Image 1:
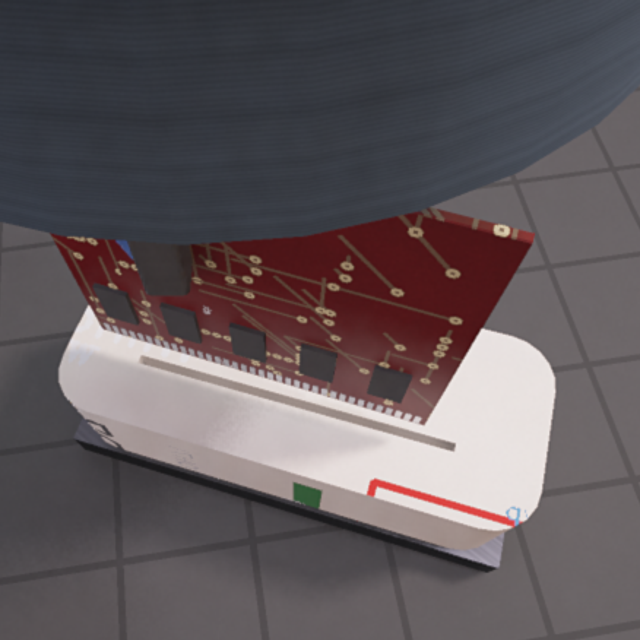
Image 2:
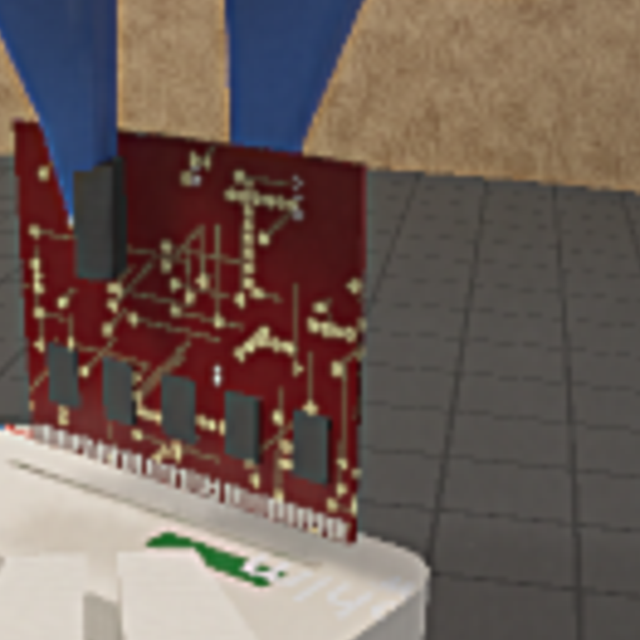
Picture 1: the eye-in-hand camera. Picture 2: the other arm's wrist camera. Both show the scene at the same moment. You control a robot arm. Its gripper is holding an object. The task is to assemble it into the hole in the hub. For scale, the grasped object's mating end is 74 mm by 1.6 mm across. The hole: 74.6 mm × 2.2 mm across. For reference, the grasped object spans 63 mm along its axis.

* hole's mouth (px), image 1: (291, 401)
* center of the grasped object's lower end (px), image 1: (258, 373)
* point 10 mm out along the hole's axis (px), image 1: (291, 384)
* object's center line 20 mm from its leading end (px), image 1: (254, 328)
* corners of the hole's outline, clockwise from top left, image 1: (145, 355), (451, 441), (450, 451), (141, 363)
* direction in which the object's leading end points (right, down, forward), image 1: [0.00, 0.43, 0.90]
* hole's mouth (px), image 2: (152, 510)
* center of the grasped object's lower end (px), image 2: (181, 487)
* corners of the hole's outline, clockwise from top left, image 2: (10, 464), (17, 461), (318, 564), (311, 568)
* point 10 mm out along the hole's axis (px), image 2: (151, 460)
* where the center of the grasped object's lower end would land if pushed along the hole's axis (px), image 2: (181, 524)
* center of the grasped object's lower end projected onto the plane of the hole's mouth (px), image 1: (260, 386)

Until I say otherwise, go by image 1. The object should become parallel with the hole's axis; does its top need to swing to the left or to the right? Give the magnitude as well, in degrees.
0.7° left

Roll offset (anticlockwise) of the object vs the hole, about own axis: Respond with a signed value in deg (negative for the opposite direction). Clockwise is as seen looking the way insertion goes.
-1.1

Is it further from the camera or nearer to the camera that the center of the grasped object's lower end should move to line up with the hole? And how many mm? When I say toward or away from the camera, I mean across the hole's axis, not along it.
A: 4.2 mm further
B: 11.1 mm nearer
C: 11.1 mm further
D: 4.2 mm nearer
D

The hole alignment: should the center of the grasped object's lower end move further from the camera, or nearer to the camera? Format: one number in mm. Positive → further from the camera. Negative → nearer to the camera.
-4.2

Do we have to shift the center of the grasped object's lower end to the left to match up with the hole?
no

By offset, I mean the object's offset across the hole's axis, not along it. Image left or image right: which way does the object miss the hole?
Image left

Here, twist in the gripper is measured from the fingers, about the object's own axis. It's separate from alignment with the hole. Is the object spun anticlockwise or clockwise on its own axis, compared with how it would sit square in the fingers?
clockwise
